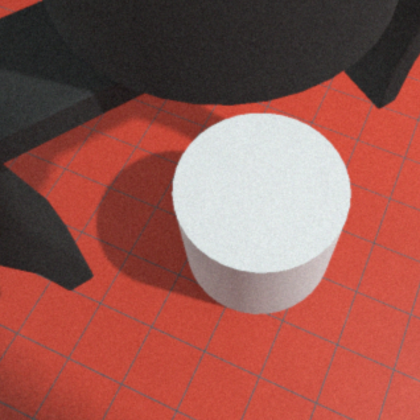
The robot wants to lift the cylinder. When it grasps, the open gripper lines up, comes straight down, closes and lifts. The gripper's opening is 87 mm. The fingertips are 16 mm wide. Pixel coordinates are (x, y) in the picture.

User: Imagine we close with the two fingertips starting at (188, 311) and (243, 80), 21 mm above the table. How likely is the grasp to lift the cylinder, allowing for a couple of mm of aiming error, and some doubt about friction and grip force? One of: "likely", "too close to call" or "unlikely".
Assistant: too close to call
